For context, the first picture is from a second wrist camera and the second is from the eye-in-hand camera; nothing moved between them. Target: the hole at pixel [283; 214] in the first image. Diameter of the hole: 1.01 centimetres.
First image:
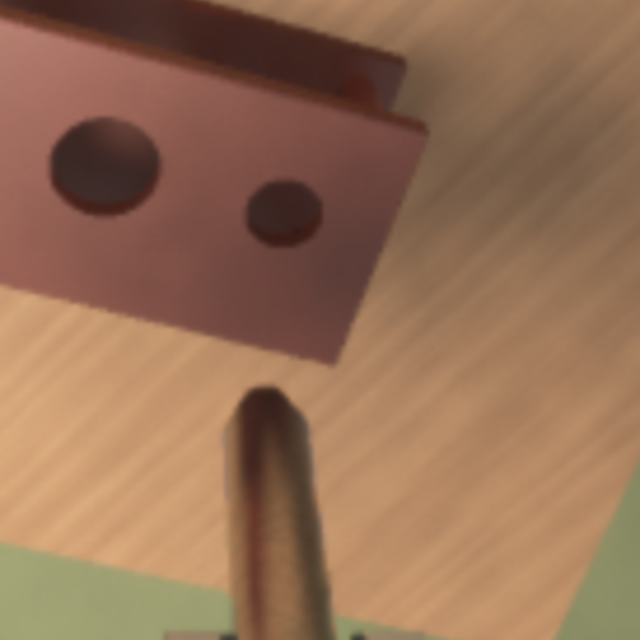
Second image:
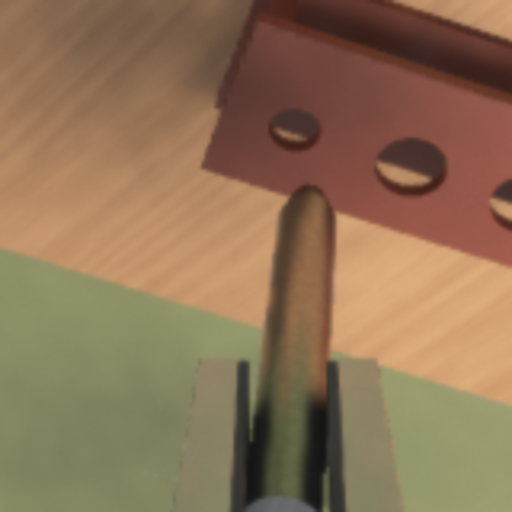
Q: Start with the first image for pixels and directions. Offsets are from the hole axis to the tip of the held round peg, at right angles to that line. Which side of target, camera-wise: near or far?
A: Far.
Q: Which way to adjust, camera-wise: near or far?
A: Near.
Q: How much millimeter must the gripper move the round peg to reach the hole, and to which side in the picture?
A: 4.9 mm to the right
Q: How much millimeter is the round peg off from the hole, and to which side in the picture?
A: 4.9 mm to the left
